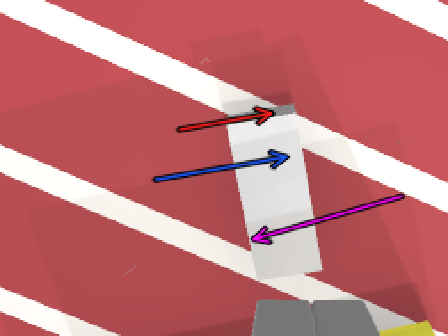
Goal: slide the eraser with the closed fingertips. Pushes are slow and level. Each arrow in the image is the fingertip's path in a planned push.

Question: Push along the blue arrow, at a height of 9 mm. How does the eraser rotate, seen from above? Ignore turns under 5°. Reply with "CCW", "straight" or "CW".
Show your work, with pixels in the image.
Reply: The push goes from (155, 179) to (286, 157).
In the image, it goes mostly right.
The center of mass is at (275, 193).
The push's line passes above the center of mass.
Pushing right, above the center of mass, turns it clockwise.
Answer: CW
